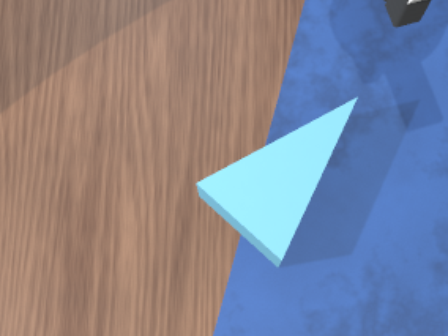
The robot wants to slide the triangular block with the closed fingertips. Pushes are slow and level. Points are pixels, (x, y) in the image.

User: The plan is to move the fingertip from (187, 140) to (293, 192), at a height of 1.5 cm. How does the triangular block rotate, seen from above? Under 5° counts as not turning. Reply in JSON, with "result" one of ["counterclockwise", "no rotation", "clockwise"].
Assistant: {"result": "counterclockwise"}
